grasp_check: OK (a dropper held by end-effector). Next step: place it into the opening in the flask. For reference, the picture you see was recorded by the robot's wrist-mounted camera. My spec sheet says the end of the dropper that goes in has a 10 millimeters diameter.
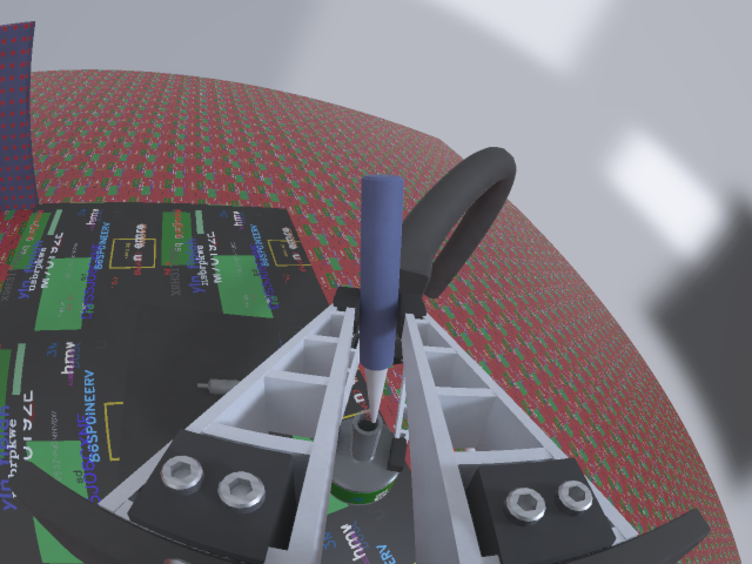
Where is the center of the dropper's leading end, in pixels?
[373, 421]
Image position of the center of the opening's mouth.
[368, 422]
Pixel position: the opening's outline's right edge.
[378, 424]
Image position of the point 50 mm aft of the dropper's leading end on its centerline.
[377, 329]
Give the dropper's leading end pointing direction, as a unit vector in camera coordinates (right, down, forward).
[-0.02, 0.93, 0.38]
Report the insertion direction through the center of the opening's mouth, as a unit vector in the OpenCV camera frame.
[-0.08, 0.80, 0.59]
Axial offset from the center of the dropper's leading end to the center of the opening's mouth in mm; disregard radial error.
11.9 mm
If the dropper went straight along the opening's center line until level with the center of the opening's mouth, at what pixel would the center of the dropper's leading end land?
[371, 432]
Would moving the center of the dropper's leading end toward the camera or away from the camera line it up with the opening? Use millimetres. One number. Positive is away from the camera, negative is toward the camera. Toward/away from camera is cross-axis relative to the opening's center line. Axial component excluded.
+5.7
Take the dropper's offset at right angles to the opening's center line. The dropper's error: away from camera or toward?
Toward the camera.
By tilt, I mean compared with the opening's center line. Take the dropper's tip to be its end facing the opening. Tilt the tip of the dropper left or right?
Left
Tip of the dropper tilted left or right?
Right
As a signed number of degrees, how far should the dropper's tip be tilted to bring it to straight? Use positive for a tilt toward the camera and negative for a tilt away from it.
-13°
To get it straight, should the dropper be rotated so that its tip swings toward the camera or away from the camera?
Away from the camera
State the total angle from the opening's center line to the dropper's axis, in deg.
15°
